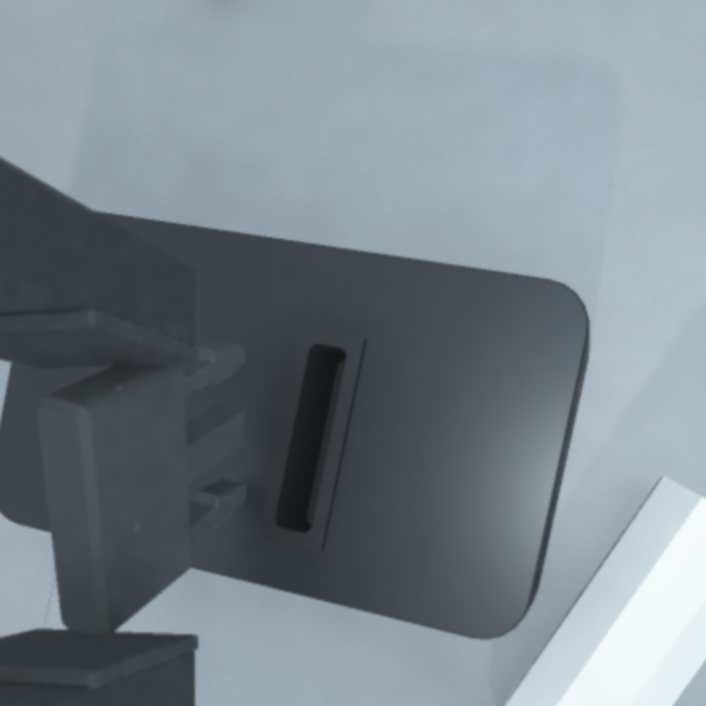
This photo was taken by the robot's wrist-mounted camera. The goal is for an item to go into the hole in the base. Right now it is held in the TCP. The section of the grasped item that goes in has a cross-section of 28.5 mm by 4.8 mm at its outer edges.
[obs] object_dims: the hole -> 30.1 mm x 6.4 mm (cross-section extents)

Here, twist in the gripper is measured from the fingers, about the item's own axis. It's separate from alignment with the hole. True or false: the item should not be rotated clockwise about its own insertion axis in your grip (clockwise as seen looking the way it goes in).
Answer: True
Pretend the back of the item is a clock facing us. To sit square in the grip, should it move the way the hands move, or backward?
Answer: It should move backward, 14°.
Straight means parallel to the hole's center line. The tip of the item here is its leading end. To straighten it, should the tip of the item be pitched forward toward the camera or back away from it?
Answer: The tip should be pitched back away from the camera.
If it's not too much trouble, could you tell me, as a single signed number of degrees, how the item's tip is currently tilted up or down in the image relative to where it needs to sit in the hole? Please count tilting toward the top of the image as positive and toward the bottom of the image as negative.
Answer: +25°
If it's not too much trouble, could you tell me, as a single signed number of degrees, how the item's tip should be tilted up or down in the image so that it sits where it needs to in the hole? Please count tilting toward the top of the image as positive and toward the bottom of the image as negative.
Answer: -25°
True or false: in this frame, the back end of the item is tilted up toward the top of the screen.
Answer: False
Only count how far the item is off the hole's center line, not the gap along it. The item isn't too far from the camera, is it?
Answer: Yes, it is.
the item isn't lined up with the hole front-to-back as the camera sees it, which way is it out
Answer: back, away from the camera
